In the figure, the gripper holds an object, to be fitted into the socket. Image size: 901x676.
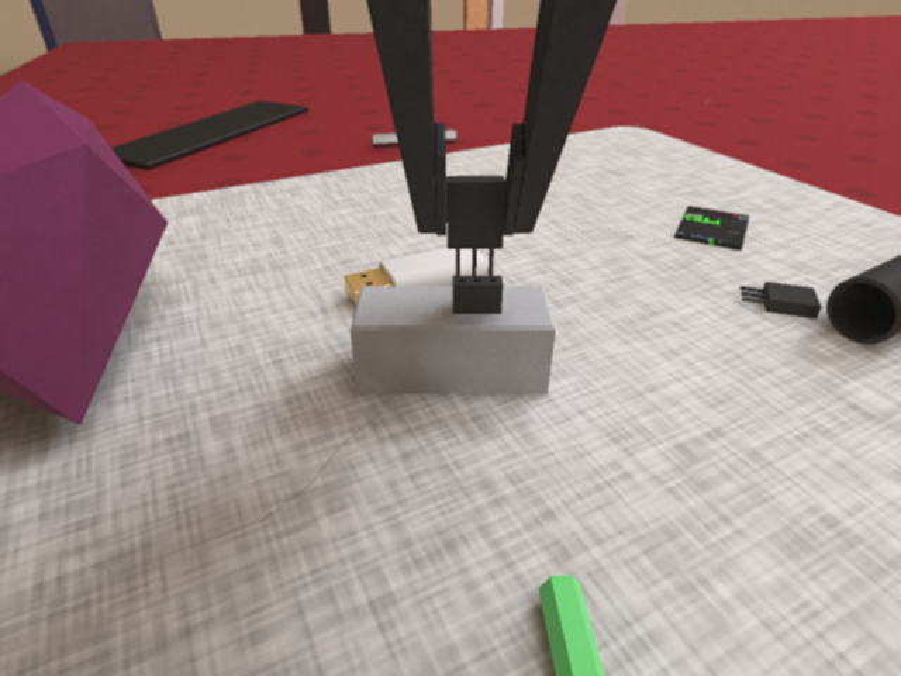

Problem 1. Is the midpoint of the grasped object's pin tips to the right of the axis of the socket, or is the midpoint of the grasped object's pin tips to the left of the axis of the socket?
left
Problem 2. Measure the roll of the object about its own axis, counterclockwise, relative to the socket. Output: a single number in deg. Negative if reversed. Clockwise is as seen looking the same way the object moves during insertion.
0
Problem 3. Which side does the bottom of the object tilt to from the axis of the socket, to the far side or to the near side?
near side
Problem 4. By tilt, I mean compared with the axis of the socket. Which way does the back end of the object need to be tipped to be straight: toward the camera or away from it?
The back end needs to be tipped toward the camera.
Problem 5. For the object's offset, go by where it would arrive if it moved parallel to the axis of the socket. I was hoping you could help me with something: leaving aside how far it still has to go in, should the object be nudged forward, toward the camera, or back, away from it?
back
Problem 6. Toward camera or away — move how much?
7.7 mm away from the camera.
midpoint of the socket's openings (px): (477, 279)
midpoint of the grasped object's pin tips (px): (474, 275)
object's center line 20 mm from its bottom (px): (475, 182)
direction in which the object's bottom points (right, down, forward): [0.01, 0.86, 0.51]
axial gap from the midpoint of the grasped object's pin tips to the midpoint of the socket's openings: 5.2 mm
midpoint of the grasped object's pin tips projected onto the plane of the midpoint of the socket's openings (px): (473, 296)
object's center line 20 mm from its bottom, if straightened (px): (476, 185)
